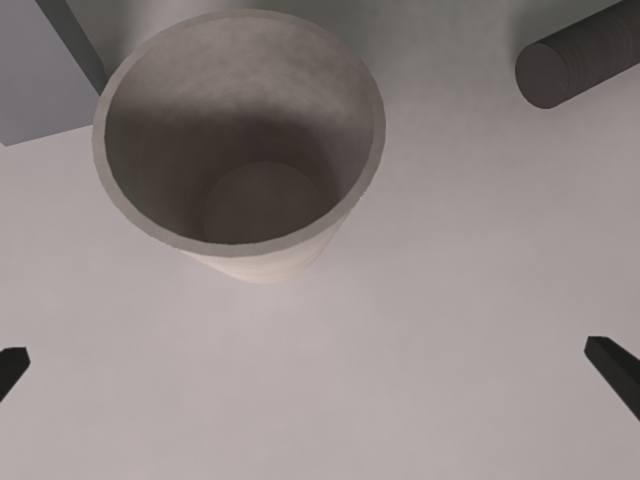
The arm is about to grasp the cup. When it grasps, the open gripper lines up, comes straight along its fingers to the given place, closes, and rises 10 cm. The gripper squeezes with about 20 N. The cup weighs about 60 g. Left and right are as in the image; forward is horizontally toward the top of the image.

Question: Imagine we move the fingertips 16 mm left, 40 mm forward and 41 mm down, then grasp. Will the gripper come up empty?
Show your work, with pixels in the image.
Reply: Open fingertips: (83, 236) and (433, 232)
Their height above the table: 54 mm
Way in: clear.
The fingers overlap it by 20 mm from their tips.
They meet a corner or a slope.
That's too steep for friction to hold.
Answer: Yes

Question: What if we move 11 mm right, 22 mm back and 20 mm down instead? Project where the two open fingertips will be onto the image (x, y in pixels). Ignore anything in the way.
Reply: (112, 473) and (606, 460)

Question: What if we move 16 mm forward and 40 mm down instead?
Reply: (123, 313) and (496, 307)

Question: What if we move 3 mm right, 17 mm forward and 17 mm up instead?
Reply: (13, 237) and (637, 228)

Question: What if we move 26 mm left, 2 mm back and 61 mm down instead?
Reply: (56, 382) and (398, 375)
